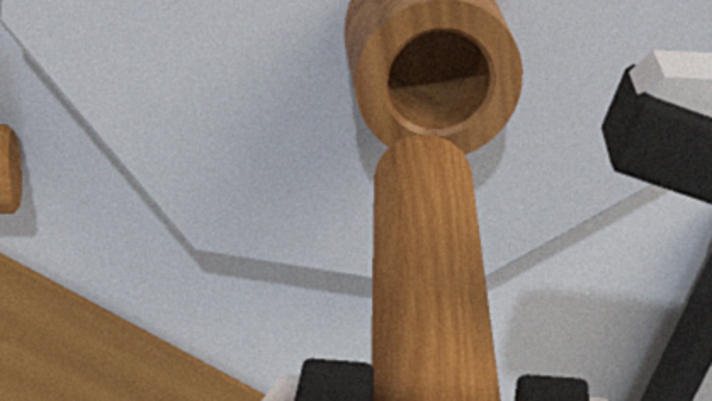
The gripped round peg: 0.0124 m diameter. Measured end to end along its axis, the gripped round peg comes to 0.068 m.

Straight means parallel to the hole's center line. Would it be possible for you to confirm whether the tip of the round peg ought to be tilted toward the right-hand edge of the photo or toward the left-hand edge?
It ought to be tilted toward the left-hand edge.
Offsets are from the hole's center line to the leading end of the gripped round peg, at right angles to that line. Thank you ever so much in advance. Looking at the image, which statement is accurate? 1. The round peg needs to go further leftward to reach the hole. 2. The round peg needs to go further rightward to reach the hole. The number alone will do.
2
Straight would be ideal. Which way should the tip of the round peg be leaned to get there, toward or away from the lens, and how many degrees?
Toward the lens, 4°
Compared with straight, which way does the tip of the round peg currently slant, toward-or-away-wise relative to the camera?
Away from the camera
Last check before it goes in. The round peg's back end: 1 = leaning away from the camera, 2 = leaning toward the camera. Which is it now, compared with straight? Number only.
2
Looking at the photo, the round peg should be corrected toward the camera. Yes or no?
Yes
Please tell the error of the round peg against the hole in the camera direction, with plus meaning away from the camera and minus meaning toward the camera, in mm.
+9.8 mm
